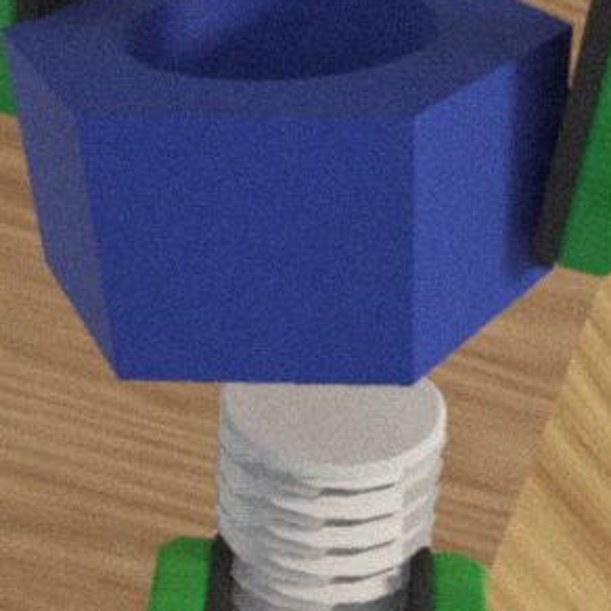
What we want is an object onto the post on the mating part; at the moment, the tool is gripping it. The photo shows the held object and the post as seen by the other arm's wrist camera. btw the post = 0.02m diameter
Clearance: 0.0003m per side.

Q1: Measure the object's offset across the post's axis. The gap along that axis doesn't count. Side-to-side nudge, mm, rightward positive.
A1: 4 mm
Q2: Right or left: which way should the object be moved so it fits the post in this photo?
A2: right
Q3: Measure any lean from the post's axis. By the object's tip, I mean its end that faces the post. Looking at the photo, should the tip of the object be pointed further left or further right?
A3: It should be pointed further left.
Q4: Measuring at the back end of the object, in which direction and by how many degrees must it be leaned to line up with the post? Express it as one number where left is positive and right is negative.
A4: -5.9°
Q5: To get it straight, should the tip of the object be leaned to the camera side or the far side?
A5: Lean it 2.3° to the far side.
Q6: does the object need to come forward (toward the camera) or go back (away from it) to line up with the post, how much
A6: back, 6 mm
